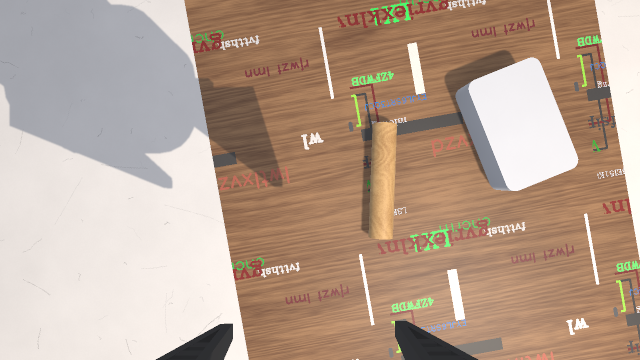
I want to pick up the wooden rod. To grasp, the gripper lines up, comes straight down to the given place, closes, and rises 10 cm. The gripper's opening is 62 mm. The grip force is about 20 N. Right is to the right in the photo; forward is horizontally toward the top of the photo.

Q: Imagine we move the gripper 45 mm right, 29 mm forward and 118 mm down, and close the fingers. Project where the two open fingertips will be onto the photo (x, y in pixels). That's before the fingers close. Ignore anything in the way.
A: (335, 220) and (423, 219)

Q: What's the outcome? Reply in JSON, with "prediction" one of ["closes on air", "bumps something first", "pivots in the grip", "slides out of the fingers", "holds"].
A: {"prediction": "holds"}
